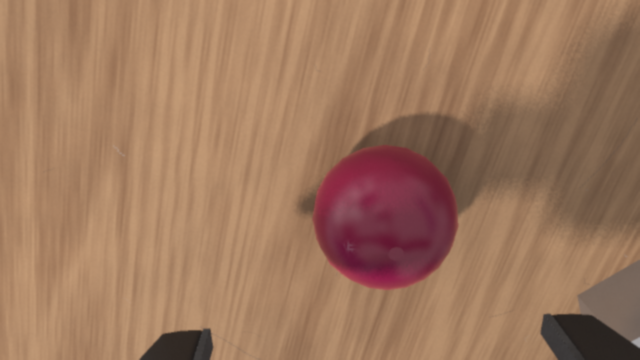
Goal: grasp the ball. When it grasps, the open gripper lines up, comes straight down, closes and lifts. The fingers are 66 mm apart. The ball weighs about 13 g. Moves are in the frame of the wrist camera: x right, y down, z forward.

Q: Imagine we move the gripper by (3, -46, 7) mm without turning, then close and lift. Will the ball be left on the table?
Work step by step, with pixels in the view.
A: Open fingertips: (233, 114) and (537, 101)
Their height above the table: 19 mm
Way in: clear.
Between the pads: nothing. They close 8 mm to the side of it.
Answer: Yes.

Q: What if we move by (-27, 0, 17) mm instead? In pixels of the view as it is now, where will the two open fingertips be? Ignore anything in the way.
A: (115, 313) and (393, 301)

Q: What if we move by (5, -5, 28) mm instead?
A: (255, 283) and (508, 272)

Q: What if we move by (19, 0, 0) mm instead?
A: (306, 337) and (635, 323)

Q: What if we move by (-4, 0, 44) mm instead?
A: (234, 286) and (457, 276)
